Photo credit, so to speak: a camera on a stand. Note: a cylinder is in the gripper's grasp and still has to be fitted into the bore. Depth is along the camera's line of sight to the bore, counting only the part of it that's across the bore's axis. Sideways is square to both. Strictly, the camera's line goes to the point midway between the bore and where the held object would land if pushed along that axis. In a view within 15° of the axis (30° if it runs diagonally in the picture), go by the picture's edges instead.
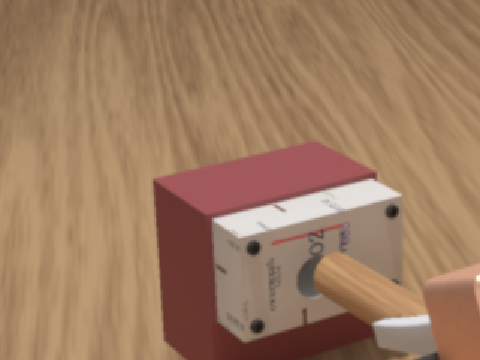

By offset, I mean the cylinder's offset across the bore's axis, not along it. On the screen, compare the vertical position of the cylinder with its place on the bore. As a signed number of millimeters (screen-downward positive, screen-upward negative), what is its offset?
-4.4 mm
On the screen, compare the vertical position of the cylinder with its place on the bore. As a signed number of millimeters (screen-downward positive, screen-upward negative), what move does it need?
+4.4 mm
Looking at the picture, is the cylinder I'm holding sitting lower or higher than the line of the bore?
higher
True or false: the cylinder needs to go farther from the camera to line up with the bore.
True
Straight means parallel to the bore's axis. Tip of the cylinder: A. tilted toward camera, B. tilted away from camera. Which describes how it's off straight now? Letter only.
A
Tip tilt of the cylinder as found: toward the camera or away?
As found, the tip is tilted 2° toward the camera.
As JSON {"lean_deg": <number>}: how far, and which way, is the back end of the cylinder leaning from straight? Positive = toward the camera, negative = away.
{"lean_deg": -2}
